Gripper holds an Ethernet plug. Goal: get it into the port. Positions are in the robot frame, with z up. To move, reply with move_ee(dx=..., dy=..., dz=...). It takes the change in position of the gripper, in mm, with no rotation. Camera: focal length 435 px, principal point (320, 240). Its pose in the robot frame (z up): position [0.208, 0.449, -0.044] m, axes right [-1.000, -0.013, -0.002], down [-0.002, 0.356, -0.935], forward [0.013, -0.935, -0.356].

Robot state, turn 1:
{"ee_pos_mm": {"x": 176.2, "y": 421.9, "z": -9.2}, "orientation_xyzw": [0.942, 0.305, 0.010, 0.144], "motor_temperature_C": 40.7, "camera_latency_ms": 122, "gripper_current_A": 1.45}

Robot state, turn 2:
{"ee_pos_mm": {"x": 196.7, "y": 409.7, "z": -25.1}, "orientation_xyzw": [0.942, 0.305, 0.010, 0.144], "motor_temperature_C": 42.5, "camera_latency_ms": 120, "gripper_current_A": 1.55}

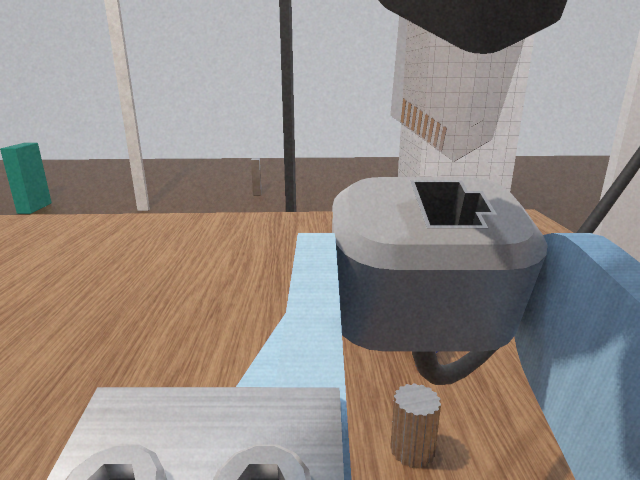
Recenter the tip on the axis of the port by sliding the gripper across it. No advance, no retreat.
move_ee(dx=-2.5, dy=0.8, dz=-0.2)
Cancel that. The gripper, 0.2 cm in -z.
move_ee(dx=0.0, dy=0.0, dz=-2.0)
